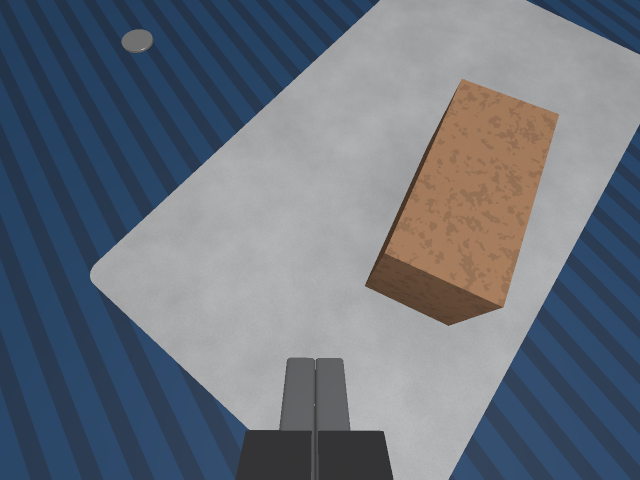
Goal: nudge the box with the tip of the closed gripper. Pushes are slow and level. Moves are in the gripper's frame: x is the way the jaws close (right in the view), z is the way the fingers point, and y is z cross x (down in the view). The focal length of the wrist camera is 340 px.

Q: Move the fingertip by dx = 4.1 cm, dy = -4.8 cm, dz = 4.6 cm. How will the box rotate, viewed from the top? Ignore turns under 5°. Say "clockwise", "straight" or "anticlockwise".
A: clockwise

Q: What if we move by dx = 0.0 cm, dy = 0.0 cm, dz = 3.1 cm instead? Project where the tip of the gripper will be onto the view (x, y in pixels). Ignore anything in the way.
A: (315, 332)

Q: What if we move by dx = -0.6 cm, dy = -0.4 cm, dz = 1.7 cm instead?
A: (302, 344)
